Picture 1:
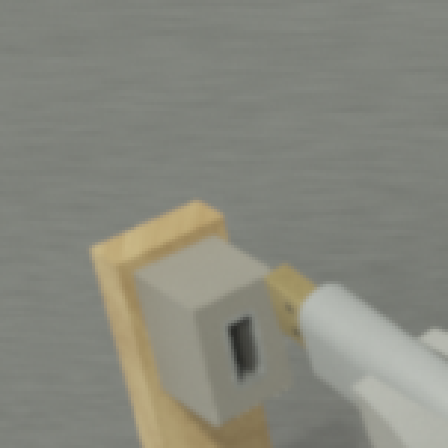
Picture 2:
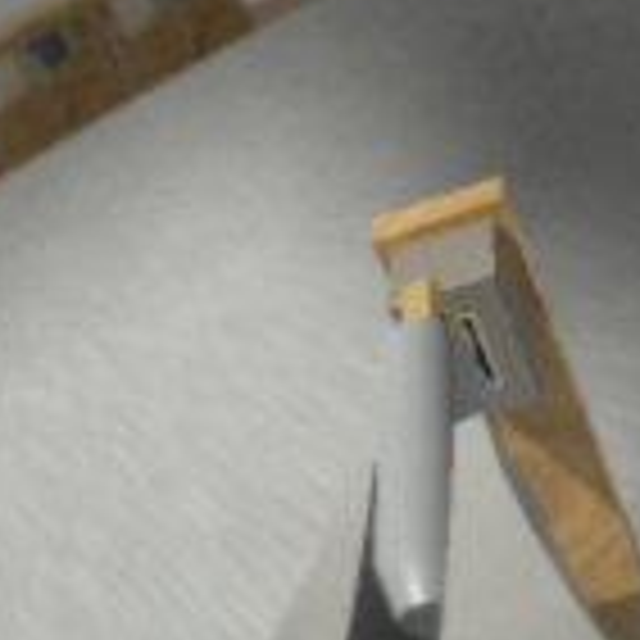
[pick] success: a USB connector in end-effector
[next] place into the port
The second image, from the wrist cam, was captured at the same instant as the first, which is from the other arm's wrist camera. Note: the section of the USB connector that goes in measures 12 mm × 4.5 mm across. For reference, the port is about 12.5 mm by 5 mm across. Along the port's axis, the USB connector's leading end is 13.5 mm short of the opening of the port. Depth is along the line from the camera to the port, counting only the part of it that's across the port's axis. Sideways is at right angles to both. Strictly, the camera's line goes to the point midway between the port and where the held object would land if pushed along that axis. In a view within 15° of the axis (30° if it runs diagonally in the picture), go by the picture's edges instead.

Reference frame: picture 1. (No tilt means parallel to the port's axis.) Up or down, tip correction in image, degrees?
Down 4°
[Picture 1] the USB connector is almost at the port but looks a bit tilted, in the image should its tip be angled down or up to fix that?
its tip should be angled down.
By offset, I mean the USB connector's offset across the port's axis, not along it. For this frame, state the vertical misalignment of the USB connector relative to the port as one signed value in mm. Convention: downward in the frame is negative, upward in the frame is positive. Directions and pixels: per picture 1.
+10.9 mm
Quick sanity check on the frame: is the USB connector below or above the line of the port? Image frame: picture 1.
Above
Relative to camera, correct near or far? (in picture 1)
Far
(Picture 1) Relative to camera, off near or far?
Near
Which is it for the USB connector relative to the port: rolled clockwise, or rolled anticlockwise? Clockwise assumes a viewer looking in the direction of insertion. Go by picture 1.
anticlockwise
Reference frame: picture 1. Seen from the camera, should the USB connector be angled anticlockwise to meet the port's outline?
No
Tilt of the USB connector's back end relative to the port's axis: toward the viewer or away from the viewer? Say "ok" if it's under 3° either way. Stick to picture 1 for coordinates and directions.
away
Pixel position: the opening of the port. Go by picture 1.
(244, 349)
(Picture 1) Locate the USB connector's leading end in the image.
(282, 296)
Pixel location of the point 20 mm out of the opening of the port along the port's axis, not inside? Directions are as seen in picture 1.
(314, 394)
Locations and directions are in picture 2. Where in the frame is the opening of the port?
(468, 355)
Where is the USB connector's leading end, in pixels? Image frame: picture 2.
(438, 313)
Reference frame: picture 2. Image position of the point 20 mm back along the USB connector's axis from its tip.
(441, 414)
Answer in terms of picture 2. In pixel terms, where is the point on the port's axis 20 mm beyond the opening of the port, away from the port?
(469, 435)
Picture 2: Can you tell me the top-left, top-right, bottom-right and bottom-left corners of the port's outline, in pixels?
(437, 327), (469, 317), (497, 383), (466, 392)
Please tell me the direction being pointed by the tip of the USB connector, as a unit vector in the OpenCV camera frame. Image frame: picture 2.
[-0.02, -0.52, 0.86]
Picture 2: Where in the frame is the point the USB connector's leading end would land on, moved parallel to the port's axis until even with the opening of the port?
(439, 265)
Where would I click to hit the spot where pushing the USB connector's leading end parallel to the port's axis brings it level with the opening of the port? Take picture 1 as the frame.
(235, 267)
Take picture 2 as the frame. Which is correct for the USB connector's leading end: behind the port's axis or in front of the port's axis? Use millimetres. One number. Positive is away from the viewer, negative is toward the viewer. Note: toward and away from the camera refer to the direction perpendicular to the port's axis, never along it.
-15.3
